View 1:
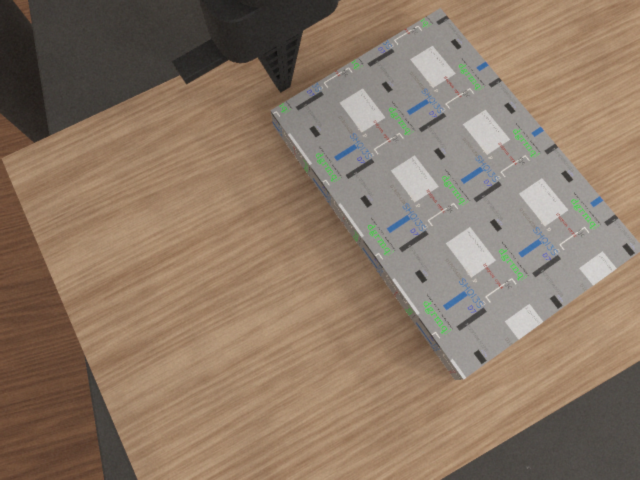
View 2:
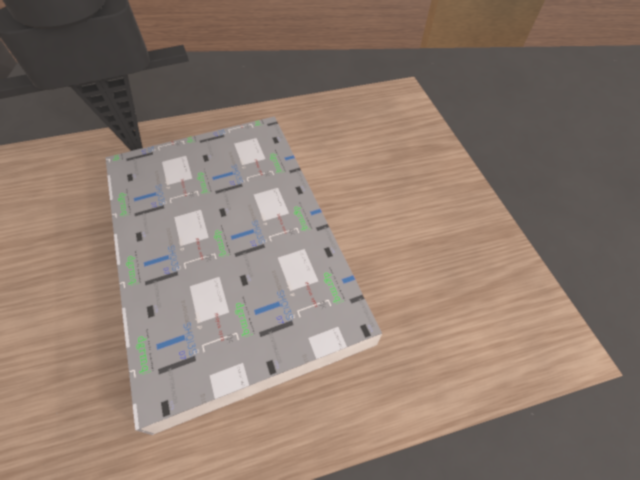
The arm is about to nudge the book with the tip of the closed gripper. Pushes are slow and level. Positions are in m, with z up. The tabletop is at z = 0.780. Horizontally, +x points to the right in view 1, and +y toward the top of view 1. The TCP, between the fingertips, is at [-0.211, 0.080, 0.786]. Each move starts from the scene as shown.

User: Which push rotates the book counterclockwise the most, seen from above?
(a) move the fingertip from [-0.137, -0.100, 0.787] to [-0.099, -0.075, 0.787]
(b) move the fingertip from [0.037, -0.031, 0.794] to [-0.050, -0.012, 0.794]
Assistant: (a)

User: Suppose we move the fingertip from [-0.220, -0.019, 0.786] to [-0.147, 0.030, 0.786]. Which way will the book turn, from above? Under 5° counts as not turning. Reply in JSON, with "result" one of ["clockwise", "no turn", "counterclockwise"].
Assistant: {"result": "clockwise"}

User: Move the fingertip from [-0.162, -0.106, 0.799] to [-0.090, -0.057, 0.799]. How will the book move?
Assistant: It slides, and turns counterclockwise by about 15° (seen from above).

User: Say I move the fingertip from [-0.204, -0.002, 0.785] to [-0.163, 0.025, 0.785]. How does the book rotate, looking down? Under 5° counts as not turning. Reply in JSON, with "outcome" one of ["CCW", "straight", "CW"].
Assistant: {"outcome": "CW"}

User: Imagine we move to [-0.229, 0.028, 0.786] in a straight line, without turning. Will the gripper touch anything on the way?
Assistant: Yes

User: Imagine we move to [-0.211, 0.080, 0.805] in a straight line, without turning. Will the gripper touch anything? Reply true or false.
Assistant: false
